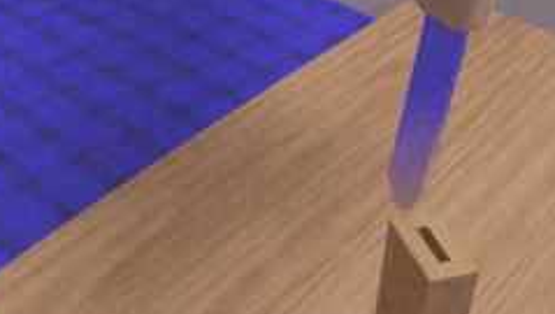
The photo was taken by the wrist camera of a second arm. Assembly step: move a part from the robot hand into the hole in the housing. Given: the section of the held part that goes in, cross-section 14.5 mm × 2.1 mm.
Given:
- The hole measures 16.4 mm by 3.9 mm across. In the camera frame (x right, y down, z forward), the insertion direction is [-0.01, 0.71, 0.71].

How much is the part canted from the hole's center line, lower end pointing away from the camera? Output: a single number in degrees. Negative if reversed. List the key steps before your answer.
If it were straight, the part would be seen about 53° from end-on
It's seen about 56° from end-on
Its top leans 56 - 53 = 3° further from the camera, so its lower end points nearer to the camera
So: -3

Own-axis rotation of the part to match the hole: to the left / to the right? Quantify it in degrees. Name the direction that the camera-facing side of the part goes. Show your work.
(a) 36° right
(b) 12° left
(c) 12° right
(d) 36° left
Across its lower end, its midline runs from [394, 201] to [404, 210]
Matched to the hole, that would run from [396, 201] to [403, 211]
So it's rolled about 12° to the right
So: b
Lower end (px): [399, 206]
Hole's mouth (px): [433, 244]
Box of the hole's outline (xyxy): [415, 225, 451, 263]
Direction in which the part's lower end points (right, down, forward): [-0.11, 0.72, 0.68]
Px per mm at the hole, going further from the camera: 2.2
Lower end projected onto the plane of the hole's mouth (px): [395, 233]
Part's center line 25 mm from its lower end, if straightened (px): [410, 133]
